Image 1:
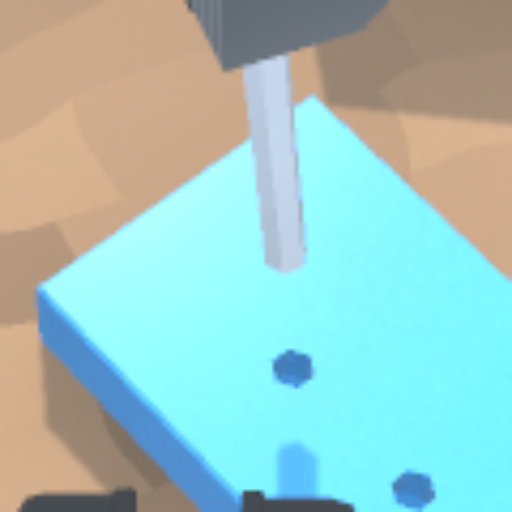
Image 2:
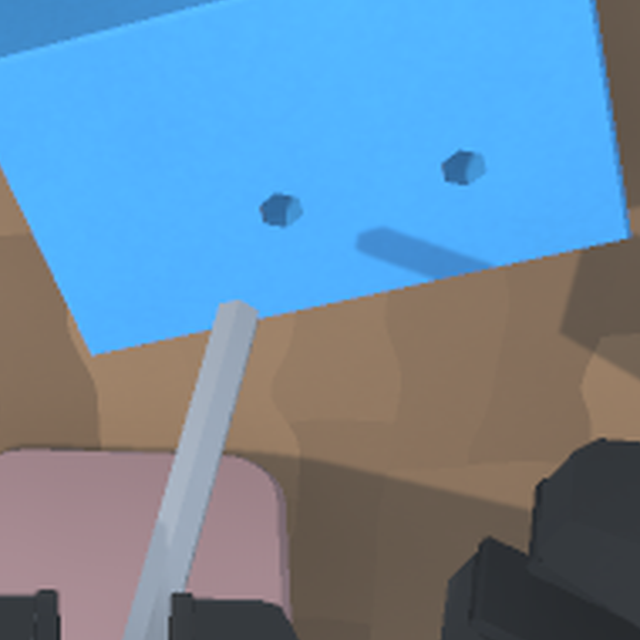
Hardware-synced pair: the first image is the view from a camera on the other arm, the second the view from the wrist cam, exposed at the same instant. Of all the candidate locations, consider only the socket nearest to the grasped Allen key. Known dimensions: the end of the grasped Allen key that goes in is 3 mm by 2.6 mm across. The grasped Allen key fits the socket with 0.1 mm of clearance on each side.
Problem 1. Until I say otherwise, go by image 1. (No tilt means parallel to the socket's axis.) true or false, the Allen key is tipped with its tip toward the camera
true

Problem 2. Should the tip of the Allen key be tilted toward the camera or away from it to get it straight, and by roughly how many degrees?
Away from the camera, 10°

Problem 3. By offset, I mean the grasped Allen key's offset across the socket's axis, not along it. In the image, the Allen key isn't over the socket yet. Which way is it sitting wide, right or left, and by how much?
Left, 1.6 mm

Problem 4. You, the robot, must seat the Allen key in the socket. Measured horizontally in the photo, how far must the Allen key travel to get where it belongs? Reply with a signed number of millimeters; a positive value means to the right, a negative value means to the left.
+1.6 mm

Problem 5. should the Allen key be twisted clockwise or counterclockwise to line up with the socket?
counterclockwise

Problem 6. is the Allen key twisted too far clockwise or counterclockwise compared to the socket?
clockwise

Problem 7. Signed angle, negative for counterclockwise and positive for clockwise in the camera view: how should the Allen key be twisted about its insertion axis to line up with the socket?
-19°

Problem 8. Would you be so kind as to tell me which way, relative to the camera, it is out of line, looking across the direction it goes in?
Away from the camera

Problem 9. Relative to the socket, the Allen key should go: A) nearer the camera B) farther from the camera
A

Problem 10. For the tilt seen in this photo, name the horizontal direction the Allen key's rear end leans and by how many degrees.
Left, 9°

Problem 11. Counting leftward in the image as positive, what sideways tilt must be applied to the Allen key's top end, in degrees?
-9°
